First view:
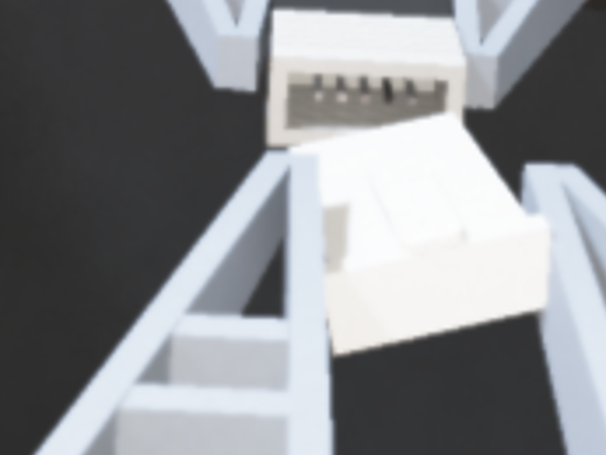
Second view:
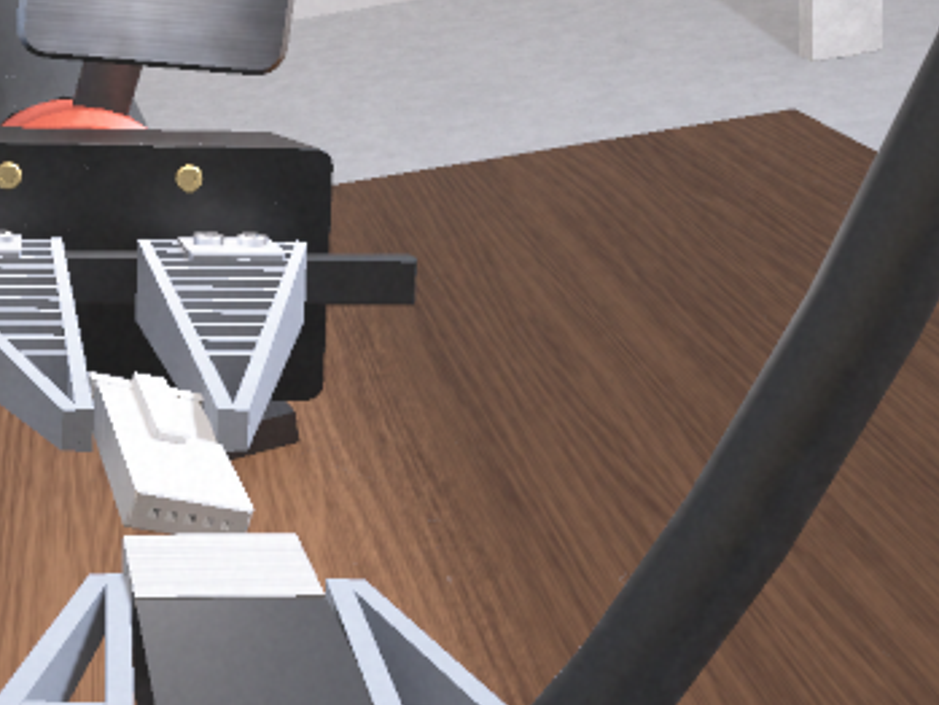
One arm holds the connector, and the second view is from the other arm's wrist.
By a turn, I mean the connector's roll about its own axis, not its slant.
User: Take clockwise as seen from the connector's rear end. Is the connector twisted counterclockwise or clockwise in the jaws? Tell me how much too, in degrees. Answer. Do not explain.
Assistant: 13.8° counterclockwise
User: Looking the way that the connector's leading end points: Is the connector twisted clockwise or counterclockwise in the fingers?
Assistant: counterclockwise
